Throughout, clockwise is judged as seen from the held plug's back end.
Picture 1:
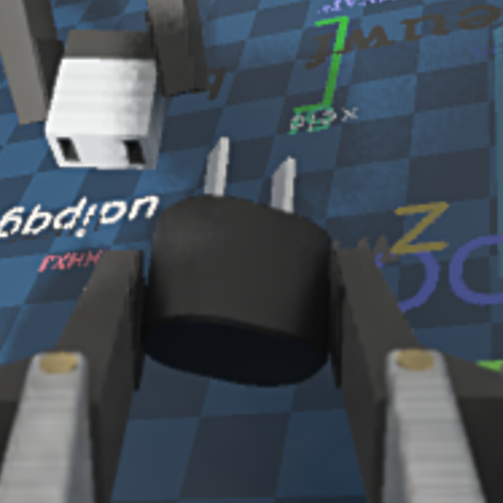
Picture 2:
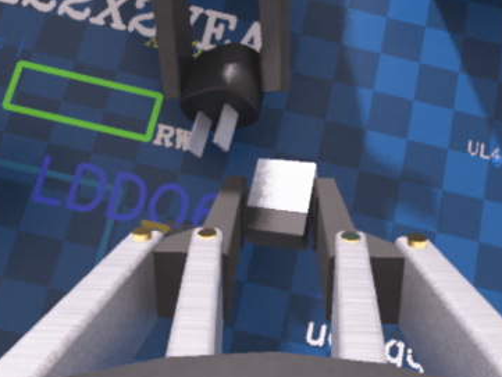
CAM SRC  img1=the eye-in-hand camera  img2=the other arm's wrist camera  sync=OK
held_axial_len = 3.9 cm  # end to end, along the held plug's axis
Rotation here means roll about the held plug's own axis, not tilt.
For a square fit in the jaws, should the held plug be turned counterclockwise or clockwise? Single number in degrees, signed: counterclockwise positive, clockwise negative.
22
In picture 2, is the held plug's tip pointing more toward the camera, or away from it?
toward
